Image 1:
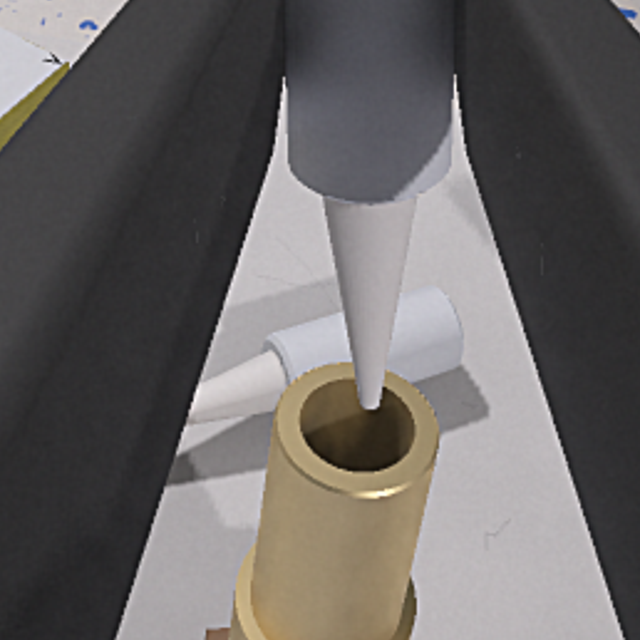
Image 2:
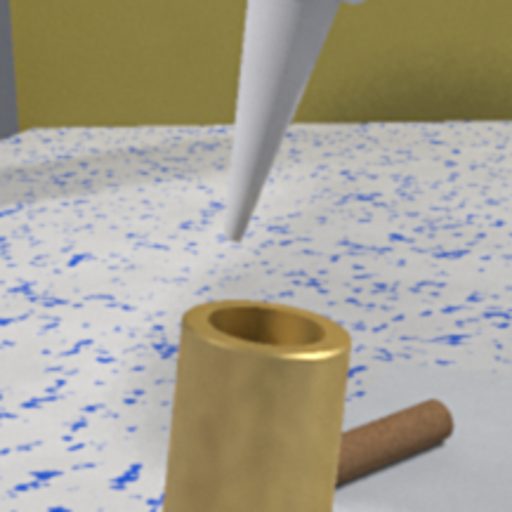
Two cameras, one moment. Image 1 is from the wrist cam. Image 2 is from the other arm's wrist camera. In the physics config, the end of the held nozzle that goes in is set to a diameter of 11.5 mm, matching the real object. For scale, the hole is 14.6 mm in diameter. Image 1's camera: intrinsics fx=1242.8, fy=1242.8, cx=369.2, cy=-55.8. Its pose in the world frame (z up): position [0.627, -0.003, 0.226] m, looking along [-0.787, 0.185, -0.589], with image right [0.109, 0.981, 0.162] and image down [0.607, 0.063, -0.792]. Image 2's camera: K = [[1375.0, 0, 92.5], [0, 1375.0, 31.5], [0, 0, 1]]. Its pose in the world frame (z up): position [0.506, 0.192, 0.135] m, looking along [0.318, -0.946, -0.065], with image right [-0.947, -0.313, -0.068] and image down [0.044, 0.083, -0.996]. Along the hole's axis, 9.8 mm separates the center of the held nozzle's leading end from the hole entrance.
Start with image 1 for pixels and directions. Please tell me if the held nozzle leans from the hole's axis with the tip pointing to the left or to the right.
Right
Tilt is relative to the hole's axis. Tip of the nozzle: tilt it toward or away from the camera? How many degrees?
Away, 5°
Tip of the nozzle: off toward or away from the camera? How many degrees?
Toward, 5°
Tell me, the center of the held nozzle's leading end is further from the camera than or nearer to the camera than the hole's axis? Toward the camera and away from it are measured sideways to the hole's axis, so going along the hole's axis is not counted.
Nearer
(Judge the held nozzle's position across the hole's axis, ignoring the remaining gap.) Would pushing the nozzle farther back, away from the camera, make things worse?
No
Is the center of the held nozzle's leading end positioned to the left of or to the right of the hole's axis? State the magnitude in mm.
1 mm right
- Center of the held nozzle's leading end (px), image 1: (369, 402)
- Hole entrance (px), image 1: (357, 423)
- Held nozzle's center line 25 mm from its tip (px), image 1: (369, 220)
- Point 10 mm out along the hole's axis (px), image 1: (368, 365)
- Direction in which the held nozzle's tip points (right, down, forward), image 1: [0.00, 0.93, 0.36]
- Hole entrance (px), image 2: (266, 325)
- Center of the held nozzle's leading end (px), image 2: (232, 239)
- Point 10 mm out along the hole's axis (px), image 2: (275, 246)
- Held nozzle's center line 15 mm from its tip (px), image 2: (261, 122)
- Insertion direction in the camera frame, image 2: [-0.09, 0.99, 0.11]
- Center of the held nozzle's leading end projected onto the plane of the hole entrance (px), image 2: (224, 316)
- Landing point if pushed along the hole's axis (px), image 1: (359, 460)
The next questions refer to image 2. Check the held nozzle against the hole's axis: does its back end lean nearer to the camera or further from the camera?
Further
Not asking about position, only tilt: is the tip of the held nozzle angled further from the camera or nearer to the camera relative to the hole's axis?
Nearer
